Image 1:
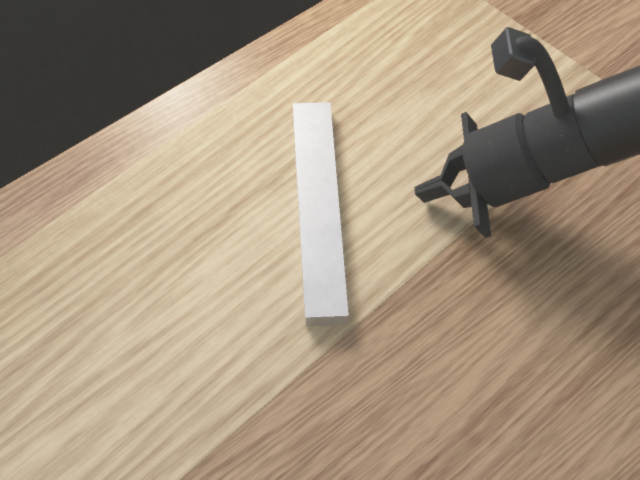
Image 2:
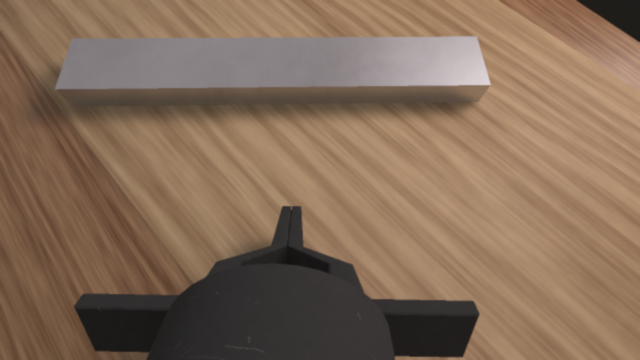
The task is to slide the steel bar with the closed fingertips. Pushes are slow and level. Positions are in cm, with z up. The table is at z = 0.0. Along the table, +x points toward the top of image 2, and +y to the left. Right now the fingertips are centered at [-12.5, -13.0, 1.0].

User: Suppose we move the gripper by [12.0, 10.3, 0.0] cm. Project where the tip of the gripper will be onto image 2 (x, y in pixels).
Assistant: [126, 27]

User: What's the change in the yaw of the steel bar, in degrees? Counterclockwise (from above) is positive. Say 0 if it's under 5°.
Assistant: -20
